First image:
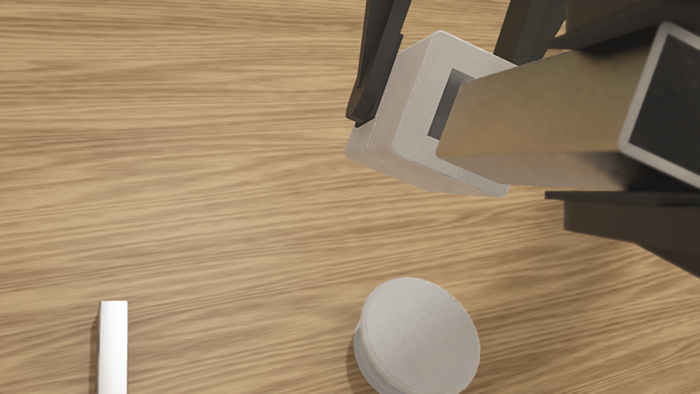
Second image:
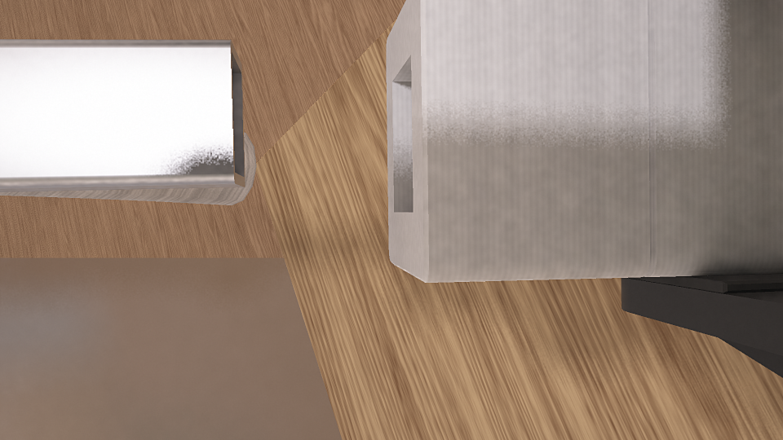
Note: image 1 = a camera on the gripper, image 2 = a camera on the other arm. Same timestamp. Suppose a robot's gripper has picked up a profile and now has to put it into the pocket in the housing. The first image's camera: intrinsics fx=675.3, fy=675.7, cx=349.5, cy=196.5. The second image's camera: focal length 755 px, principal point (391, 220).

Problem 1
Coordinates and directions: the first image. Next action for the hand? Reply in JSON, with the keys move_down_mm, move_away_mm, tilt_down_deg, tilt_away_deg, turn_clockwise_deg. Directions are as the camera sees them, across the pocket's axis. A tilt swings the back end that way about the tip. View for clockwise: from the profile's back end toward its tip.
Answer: {"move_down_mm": -3.9, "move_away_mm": 6.0, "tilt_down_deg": 0, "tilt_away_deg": 0, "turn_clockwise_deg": 0}
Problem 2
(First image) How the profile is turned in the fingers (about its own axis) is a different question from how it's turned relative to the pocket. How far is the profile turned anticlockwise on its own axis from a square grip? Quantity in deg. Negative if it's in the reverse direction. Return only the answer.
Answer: -21
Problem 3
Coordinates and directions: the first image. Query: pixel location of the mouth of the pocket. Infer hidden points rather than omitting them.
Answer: (471, 115)
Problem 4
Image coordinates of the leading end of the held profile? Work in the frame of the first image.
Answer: (483, 133)
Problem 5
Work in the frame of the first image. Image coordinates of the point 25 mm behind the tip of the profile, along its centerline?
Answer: (554, 125)
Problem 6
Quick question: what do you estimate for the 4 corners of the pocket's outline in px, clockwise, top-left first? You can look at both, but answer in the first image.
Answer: (452, 67), (514, 95), (489, 162), (427, 135)
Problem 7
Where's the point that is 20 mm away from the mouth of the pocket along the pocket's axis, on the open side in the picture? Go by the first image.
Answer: (515, 106)
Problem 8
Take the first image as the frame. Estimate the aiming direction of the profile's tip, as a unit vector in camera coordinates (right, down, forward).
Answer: [-0.24, -0.04, 0.97]
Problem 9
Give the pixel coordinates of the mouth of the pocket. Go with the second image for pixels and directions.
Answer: (401, 140)
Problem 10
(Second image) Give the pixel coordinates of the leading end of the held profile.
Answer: (238, 119)
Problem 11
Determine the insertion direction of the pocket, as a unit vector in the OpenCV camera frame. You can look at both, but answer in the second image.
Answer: [0.99, -0.02, 0.12]
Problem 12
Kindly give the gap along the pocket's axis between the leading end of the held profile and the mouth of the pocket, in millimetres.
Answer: 17.7
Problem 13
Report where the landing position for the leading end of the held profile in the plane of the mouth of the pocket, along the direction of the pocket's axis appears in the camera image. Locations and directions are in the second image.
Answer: (394, 119)
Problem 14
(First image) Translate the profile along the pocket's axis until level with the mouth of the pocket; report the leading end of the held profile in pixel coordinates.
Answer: (447, 138)
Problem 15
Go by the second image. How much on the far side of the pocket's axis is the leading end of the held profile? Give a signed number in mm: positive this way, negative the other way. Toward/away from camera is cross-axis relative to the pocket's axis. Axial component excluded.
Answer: 6.8
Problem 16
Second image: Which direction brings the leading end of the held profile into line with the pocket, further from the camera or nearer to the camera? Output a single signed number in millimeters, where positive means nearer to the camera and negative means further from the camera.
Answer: 6.8
